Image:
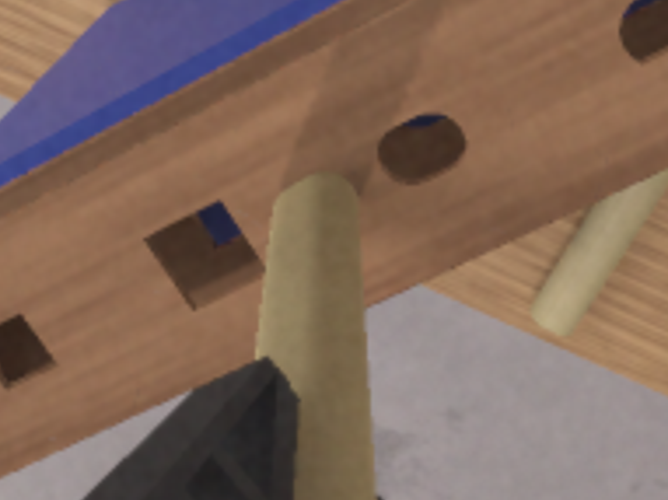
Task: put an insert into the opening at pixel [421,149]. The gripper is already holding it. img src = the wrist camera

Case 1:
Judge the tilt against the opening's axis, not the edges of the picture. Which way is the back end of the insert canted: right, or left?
It's canted right.
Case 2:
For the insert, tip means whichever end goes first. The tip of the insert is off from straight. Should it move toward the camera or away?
toward
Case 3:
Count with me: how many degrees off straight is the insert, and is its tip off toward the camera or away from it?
6.9 degrees, away from the camera.
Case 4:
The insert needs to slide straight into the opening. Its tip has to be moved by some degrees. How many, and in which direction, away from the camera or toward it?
6.9 degrees, toward the camera.
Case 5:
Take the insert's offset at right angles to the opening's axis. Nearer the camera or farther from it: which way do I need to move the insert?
Nearer the camera.
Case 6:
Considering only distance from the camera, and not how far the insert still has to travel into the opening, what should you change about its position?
Move it closer to the camera
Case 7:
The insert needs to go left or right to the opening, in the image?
Right
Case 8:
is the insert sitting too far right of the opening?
no
